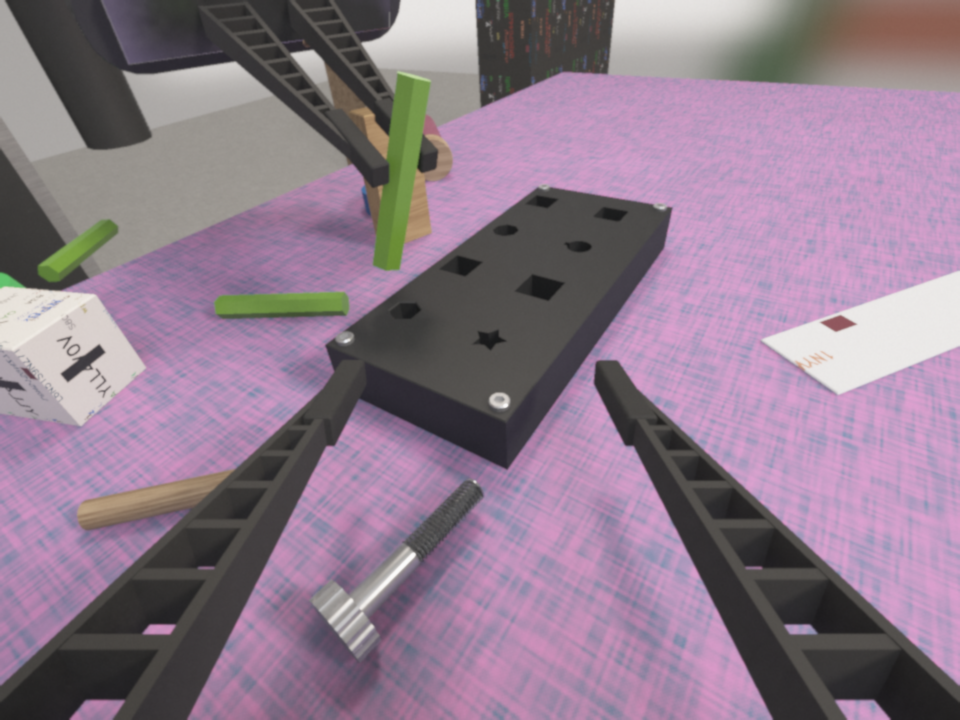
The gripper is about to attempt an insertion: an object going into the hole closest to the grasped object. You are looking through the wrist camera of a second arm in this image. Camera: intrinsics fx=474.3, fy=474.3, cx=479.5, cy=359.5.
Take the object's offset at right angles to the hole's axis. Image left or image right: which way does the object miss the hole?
Image left

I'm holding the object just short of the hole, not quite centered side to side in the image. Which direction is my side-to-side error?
Leftward.

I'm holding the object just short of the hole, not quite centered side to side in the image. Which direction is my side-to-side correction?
Rightward.

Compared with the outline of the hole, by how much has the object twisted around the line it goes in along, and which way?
Clockwise, 20°.

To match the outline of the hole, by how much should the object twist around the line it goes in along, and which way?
Anticlockwise, 20°.

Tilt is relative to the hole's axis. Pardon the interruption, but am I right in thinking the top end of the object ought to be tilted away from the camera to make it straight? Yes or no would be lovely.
No

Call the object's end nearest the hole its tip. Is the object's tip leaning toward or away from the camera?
It's leaning toward the camera.

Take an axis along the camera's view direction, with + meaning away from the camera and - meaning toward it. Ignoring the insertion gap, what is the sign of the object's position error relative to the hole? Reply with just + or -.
+

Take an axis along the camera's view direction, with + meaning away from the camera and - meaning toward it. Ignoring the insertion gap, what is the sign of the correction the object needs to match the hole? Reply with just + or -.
-

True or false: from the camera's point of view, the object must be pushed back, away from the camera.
False

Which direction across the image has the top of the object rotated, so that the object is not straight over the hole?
Right

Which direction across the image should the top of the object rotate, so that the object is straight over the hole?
Left

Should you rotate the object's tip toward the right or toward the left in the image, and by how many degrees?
Toward the right, 19°
